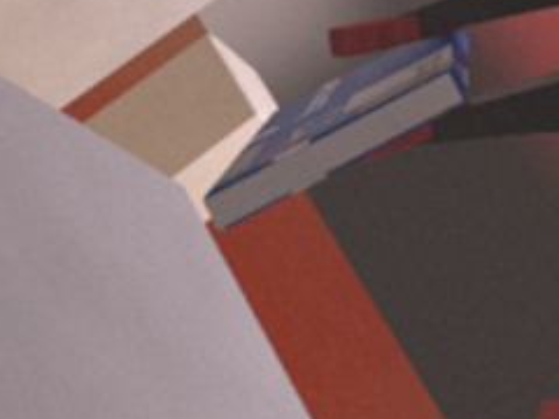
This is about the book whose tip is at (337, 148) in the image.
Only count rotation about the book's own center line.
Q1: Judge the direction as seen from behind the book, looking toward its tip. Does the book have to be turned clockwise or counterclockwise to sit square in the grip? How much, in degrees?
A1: counterclockwise, 19°
